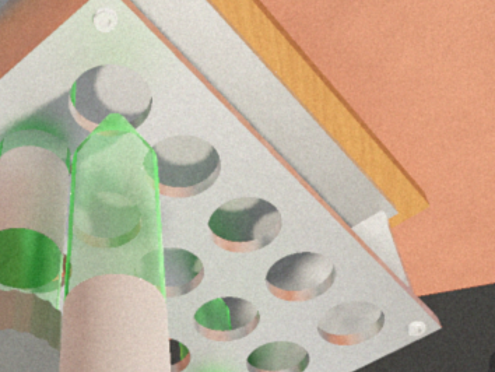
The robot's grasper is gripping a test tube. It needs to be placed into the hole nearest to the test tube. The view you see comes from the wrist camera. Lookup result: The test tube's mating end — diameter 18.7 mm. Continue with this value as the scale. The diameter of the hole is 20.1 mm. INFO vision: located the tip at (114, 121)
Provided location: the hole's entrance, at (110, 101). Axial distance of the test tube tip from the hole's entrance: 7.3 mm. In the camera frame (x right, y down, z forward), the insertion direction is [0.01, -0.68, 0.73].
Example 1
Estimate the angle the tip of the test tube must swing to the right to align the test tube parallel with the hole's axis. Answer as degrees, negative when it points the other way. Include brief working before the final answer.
Tip at (114, 121)
50 mm back along its center line: (114, 272)
If it were straight, that would be at (112, 271)
The difference has a component of 2.2 px to the right
At about 5.29 px/mm, that's 2.2 / 5.29 = 0.4 mm
Its back end leans asin(0.4 / 50) = 0° that way
=> 0
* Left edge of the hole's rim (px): (68, 100)
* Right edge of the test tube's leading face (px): (124, 121)
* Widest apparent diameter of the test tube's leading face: 20 px
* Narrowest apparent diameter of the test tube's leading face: 17 px
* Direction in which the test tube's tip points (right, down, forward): [0.01, -0.69, 0.73]
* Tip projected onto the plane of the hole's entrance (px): (114, 104)
